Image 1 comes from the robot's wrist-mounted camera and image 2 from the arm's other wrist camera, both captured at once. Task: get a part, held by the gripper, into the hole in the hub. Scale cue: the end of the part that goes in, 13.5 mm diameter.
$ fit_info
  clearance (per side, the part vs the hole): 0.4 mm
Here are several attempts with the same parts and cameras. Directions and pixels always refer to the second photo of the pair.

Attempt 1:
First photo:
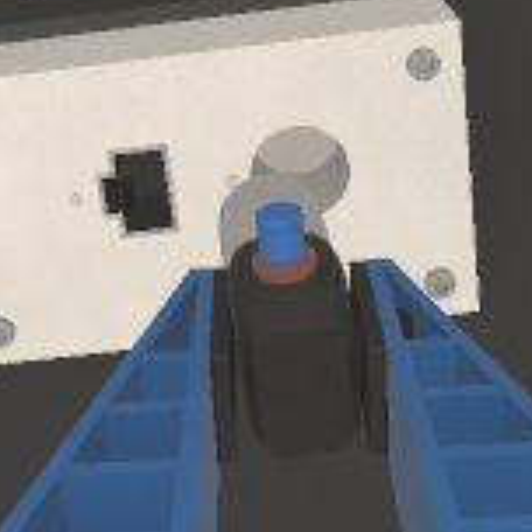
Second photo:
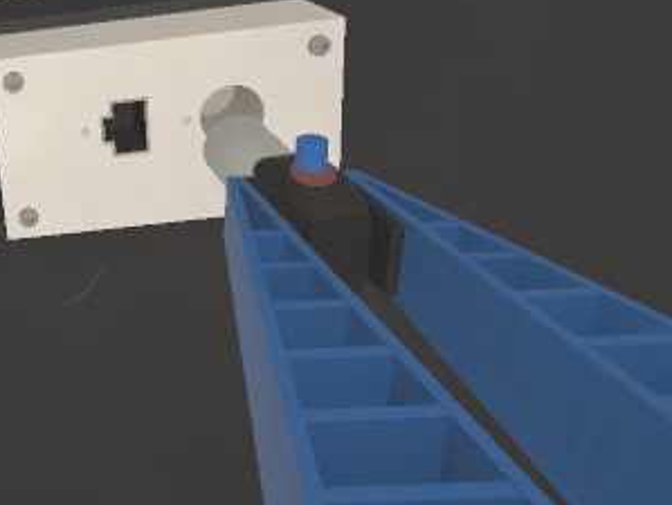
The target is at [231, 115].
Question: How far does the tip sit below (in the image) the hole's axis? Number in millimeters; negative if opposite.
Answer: 0.5

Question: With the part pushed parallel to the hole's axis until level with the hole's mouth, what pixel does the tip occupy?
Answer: [210, 117]

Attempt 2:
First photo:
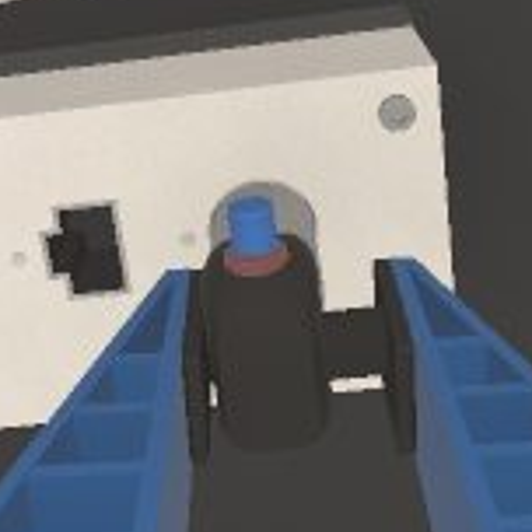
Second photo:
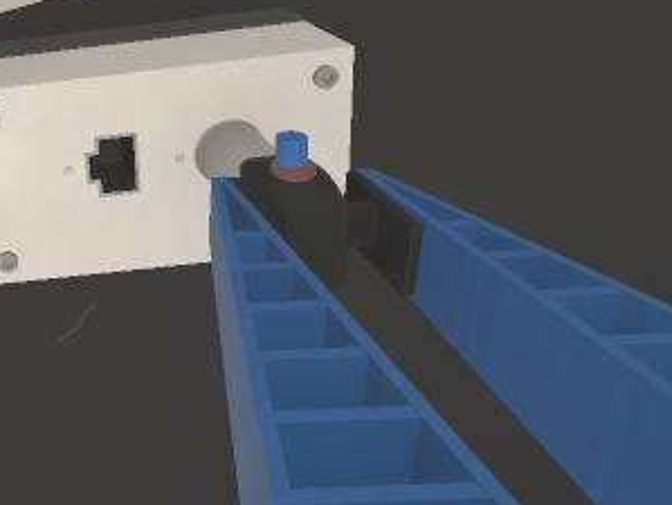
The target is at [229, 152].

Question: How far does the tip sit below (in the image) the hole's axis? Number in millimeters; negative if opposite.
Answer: -0.3

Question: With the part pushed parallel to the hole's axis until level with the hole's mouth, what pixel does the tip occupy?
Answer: [229, 151]

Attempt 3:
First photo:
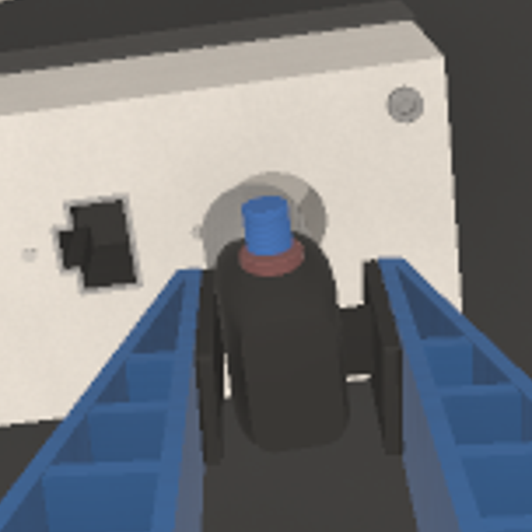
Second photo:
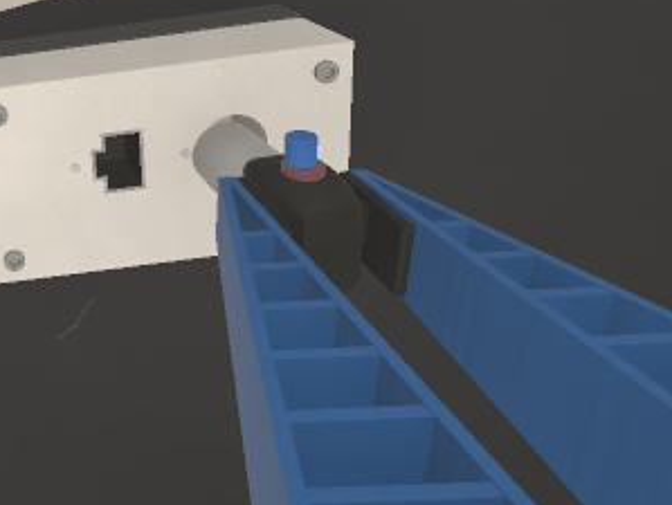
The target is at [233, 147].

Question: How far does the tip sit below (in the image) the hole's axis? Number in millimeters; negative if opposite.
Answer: 0.1

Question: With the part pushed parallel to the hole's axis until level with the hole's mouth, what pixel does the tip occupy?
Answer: [219, 147]

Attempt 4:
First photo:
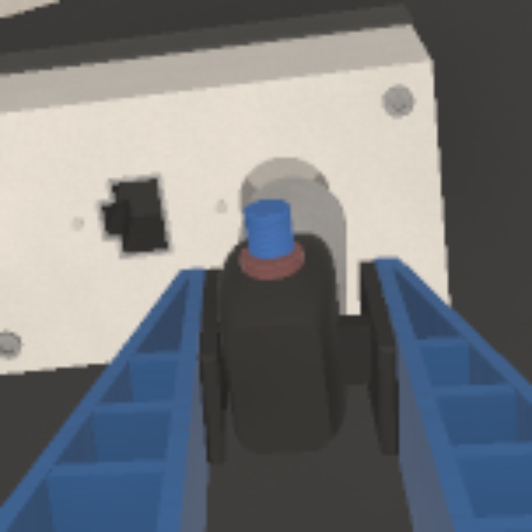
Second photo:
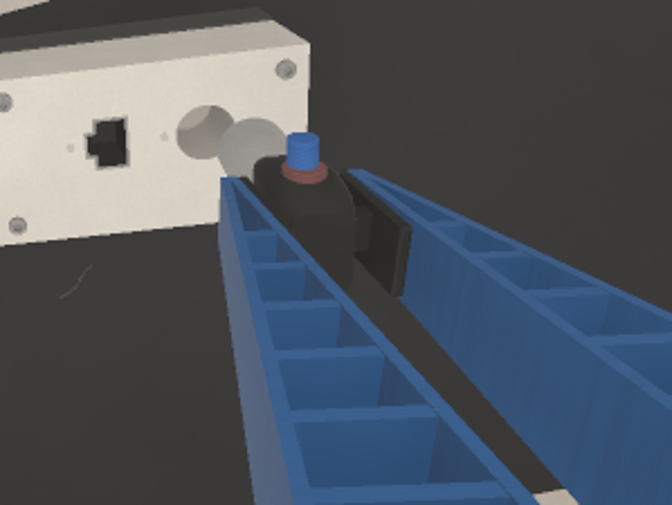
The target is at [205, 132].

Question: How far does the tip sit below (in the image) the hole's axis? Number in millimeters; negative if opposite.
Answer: -8.2

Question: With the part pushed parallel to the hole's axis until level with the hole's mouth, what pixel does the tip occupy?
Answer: [210, 101]

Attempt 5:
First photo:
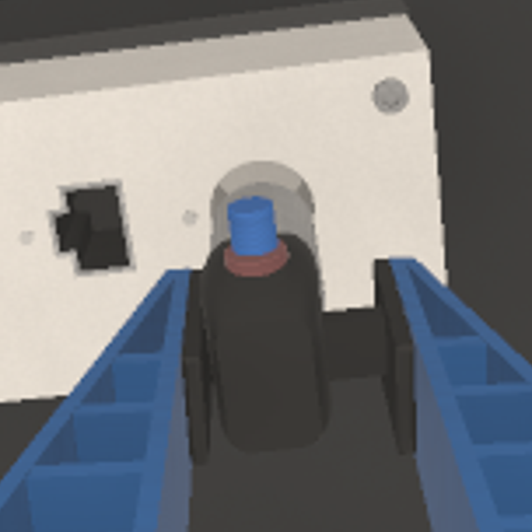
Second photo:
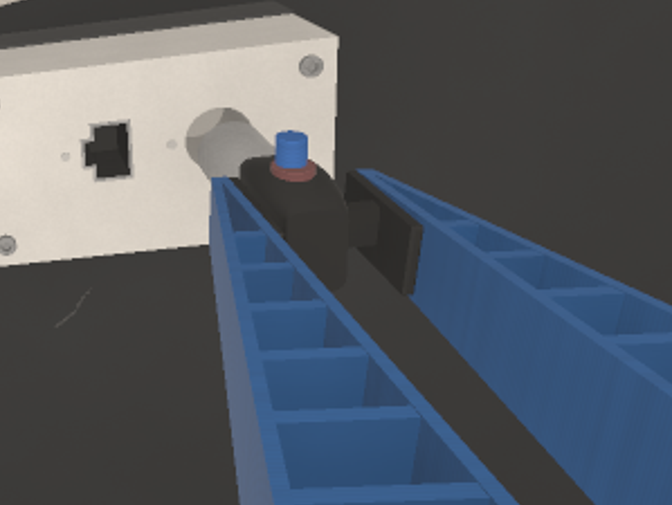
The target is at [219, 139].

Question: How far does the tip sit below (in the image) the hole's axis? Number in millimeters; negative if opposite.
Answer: 0.0

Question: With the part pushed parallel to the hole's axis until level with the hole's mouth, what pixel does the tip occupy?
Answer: [219, 139]
